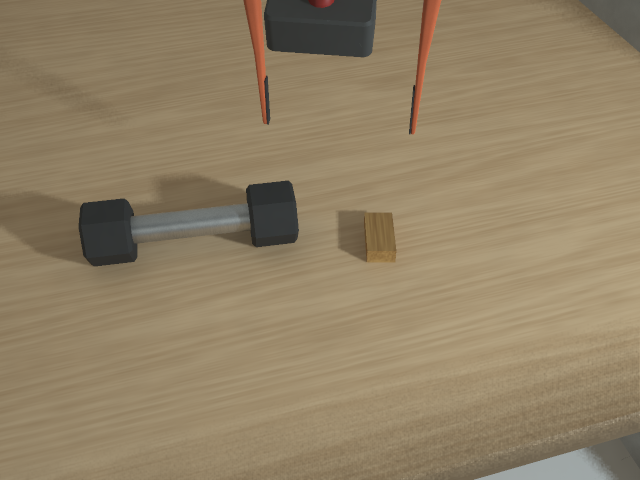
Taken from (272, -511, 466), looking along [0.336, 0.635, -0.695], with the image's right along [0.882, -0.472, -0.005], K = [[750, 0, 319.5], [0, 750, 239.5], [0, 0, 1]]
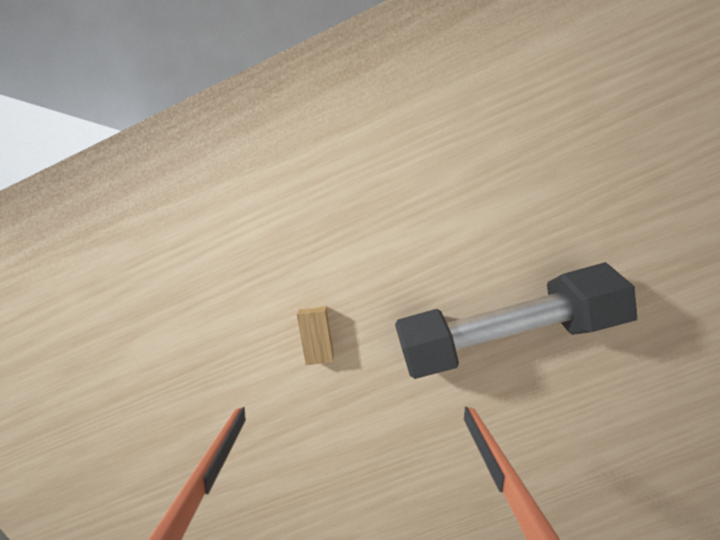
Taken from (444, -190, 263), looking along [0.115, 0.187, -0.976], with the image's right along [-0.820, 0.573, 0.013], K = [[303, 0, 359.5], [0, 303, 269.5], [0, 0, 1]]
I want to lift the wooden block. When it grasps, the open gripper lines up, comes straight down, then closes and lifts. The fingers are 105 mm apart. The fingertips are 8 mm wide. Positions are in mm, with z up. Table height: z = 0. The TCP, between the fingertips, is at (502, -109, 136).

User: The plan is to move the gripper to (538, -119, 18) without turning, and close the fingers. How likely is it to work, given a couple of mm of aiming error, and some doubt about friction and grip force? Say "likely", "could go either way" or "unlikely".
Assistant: unlikely

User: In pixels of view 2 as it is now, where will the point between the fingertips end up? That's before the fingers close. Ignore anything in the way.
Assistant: (313, 333)

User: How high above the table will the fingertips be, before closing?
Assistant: 18 mm

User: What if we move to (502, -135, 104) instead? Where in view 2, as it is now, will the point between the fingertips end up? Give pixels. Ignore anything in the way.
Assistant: (329, 343)

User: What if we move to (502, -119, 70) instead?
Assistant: (346, 336)

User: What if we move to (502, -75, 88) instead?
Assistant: (384, 400)

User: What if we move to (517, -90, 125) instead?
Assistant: (351, 438)

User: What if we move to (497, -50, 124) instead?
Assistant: (423, 468)

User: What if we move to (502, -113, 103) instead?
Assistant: (350, 369)

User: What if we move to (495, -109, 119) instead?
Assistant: (364, 385)

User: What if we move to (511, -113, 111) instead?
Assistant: (337, 385)
